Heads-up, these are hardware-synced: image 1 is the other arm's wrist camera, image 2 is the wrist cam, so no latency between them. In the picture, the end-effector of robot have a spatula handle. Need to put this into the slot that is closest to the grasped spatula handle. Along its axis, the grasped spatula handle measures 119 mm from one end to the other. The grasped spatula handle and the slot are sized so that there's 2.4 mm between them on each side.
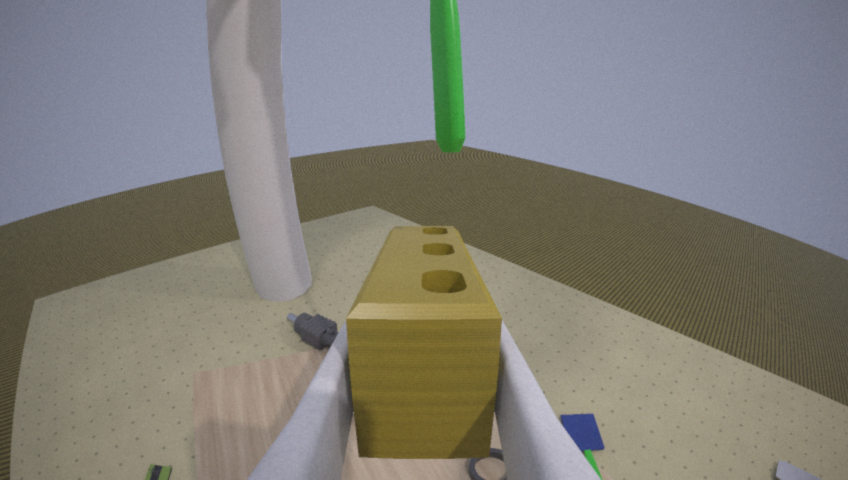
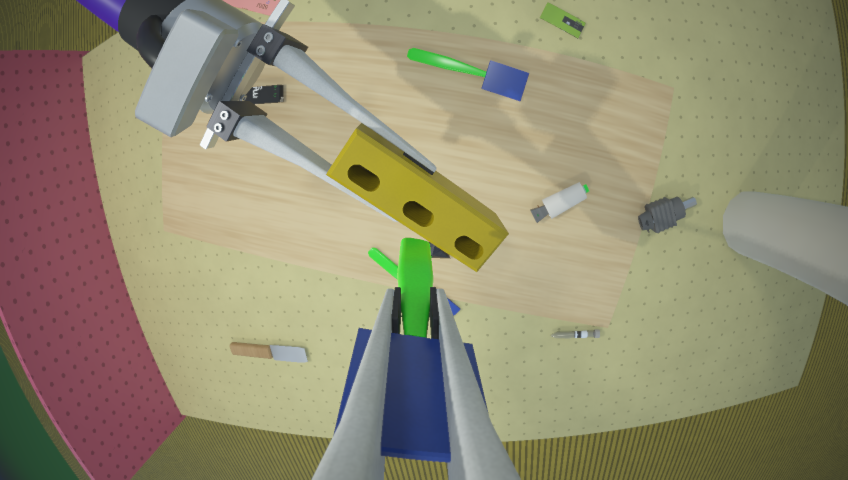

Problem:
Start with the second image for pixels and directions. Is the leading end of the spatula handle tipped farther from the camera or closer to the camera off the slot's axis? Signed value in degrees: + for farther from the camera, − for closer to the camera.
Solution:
5

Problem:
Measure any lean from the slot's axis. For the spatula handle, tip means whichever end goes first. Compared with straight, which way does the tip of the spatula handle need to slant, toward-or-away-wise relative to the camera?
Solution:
Toward the camera

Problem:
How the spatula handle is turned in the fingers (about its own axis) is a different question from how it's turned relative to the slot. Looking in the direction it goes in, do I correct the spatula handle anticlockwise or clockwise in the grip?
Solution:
anticlockwise

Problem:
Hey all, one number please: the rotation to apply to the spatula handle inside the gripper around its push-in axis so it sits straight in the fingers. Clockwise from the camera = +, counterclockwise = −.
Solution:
-10°

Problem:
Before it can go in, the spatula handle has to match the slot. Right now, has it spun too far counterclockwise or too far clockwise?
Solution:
counterclockwise

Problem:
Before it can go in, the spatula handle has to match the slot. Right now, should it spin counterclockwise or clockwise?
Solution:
clockwise

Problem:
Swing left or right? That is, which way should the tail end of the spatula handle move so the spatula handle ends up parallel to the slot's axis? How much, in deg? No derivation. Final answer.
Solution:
right, 1 degree

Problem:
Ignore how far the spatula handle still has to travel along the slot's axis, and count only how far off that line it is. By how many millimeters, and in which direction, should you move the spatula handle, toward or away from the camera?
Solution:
2.6 mm toward the camera

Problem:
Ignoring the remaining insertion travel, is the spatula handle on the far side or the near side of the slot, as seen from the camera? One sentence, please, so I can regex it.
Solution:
It is on the far side.
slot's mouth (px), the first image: (438,248)
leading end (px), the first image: (450,152)
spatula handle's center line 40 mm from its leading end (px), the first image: (444,21)
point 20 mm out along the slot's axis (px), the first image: (438,182)
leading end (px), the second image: (415,241)
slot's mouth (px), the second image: (418,214)
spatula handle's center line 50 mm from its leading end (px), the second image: (415,290)
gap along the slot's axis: 29.2 mm
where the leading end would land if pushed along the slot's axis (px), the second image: (413,219)
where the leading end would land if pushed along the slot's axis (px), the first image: (449,248)
